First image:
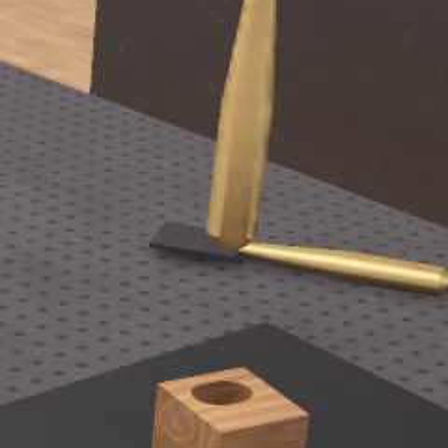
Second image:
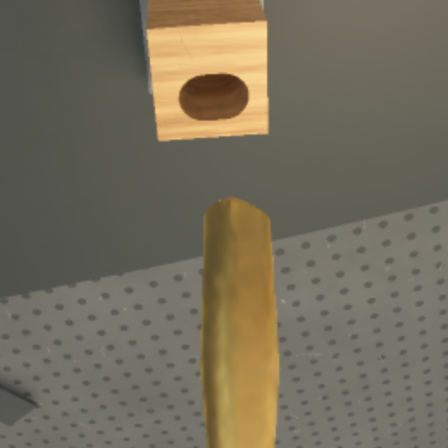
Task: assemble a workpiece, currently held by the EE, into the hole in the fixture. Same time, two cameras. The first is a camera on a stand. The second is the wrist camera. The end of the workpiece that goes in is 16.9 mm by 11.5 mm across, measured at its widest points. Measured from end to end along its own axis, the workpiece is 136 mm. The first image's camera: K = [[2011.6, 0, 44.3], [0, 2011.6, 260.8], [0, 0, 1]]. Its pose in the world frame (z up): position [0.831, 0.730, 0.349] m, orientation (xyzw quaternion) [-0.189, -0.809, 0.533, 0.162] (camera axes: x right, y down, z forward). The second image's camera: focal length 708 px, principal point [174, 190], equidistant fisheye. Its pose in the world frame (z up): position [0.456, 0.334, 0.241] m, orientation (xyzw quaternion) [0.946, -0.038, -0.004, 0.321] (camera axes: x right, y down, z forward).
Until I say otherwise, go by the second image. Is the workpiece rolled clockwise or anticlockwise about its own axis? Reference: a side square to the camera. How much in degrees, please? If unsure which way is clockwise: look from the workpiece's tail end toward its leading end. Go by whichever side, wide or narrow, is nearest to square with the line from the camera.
Clockwise, 28 deg
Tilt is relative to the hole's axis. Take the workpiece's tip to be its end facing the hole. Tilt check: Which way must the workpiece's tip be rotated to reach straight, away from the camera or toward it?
The tip must be rotated 3° away from the camera.
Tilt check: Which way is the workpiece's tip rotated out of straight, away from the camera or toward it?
The tip is rotated 3° toward the camera.
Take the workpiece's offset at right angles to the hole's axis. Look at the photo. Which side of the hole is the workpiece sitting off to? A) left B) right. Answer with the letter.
B
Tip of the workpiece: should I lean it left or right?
Left.
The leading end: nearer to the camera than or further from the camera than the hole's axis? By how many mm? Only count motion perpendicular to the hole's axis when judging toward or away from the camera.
Further, 1 mm
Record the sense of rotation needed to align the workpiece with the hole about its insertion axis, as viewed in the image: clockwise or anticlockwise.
anticlockwise
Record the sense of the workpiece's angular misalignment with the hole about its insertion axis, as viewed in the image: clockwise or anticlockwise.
clockwise
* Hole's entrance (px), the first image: [222, 392]
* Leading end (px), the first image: [230, 244]
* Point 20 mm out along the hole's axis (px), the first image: [227, 340]
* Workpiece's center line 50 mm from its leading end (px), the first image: [248, 98]
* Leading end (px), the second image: [237, 209]
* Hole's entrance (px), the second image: [214, 97]
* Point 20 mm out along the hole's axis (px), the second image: [218, 132]
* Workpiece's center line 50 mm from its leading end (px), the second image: [240, 377]
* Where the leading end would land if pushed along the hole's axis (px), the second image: [221, 99]
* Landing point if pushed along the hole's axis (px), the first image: [214, 392]
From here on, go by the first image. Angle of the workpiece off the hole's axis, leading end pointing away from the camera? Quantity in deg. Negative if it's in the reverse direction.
-5
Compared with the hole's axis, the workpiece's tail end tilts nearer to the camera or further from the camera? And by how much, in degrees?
Further, 5 deg
